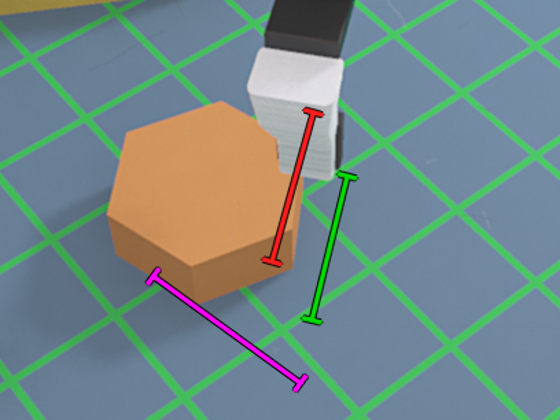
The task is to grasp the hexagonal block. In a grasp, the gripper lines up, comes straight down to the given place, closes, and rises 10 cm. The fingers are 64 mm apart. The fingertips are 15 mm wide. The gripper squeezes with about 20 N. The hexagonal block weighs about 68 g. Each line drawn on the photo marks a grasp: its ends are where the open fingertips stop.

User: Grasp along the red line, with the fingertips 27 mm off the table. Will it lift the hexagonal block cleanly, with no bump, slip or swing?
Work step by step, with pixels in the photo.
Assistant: Open fingertips: [271, 261] and [313, 112]
Way in: clear.
Between the pads: nothing. They close 4 mm short of it.
Answer: No
